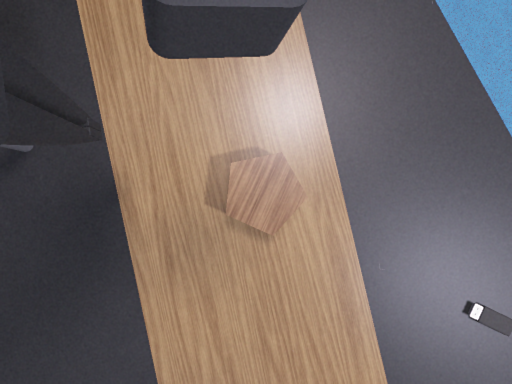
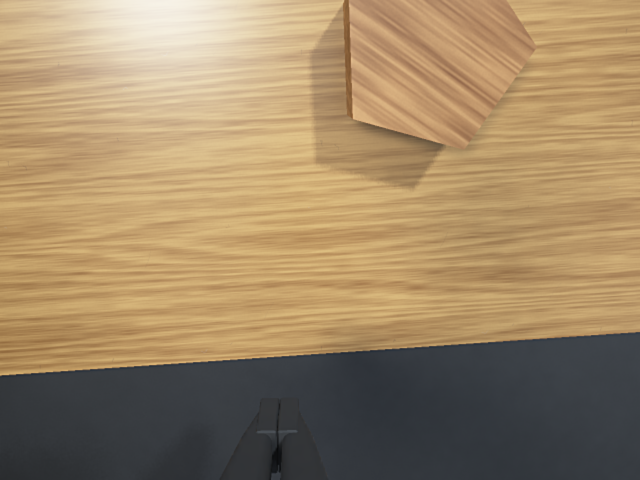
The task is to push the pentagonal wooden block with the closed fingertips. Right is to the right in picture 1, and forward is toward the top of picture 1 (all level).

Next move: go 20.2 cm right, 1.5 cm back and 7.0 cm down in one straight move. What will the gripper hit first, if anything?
Nothing
